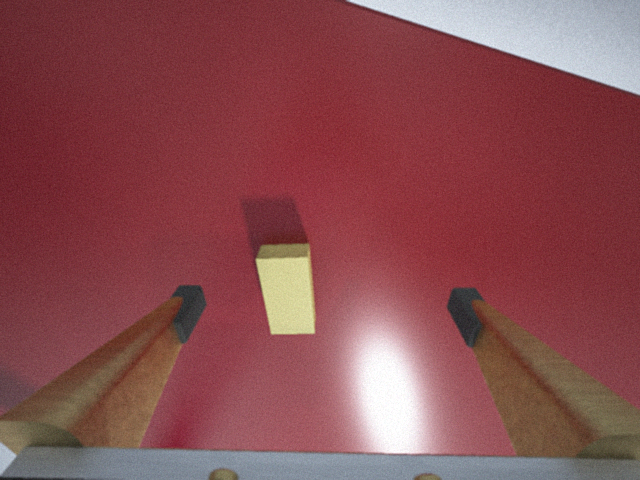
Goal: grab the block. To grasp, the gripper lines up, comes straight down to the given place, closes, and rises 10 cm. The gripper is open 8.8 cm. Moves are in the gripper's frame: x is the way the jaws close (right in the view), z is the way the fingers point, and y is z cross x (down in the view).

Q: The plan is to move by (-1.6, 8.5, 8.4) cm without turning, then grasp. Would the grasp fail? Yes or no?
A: No

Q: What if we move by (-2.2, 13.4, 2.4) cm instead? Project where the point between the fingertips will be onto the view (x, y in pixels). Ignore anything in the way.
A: (292, 420)

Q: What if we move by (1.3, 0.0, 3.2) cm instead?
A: (354, 249)

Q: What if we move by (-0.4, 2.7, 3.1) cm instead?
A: (318, 294)

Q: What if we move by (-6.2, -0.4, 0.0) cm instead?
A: (152, 287)
